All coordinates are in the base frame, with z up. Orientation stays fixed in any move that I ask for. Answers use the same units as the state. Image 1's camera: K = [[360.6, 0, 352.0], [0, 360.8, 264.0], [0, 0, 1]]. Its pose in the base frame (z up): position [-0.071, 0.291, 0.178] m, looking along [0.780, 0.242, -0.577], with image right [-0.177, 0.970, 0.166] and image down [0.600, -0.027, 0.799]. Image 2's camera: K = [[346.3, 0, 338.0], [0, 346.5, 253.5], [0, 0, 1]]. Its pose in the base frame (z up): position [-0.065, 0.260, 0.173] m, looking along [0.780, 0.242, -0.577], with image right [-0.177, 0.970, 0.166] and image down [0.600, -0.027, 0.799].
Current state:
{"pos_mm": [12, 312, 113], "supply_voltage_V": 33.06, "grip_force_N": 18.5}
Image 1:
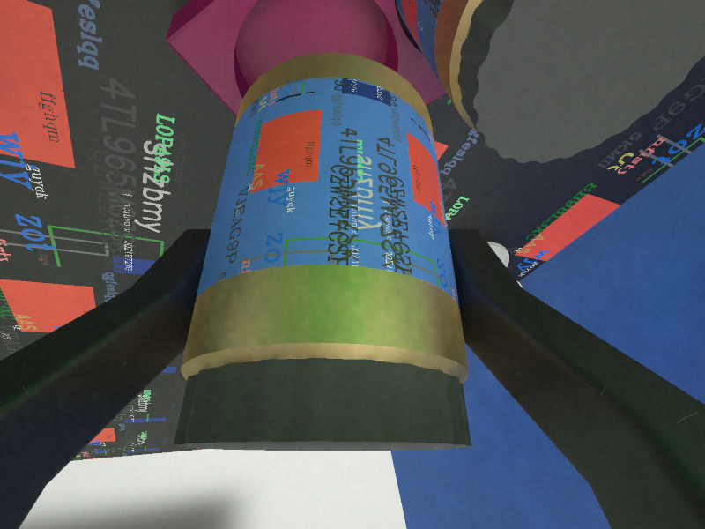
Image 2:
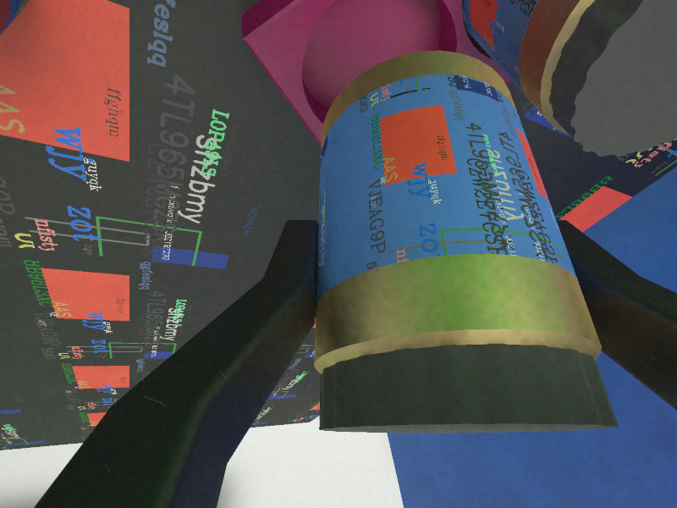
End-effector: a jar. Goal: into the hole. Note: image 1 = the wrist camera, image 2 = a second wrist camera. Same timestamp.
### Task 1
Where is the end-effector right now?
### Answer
[12, 312, 113]
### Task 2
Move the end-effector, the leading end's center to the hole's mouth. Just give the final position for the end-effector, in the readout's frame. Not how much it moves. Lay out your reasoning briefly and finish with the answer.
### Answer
Now at [12, 312, 113]
Move by [1, 0, -48]
x: 12 + 1 = 13
y: 312 + 0 = 312
z: 113 - 48 = 65
Answer: [13, 312, 65]
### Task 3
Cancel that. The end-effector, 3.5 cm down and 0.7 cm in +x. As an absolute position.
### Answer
[19, 312, 78]
